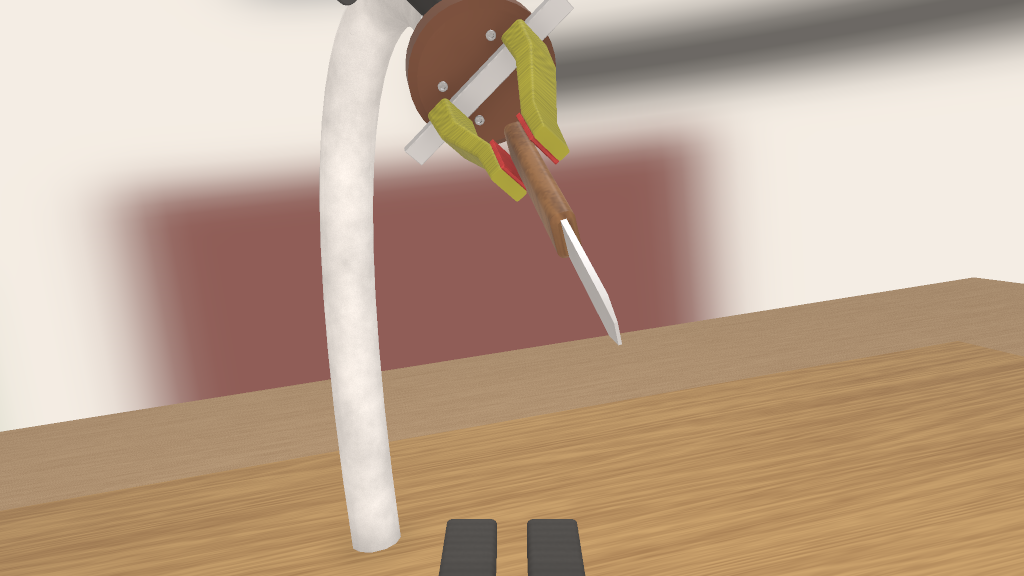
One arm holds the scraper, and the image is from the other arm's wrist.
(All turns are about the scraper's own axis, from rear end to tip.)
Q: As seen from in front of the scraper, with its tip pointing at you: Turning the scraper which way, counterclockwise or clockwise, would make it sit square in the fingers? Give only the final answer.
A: counterclockwise

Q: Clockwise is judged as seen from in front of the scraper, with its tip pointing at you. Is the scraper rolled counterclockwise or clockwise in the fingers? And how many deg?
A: 29° clockwise

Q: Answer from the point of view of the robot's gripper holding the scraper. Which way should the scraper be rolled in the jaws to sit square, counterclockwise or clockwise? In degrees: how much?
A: 29° clockwise

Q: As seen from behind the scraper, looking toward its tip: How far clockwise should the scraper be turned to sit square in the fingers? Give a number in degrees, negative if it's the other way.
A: 29
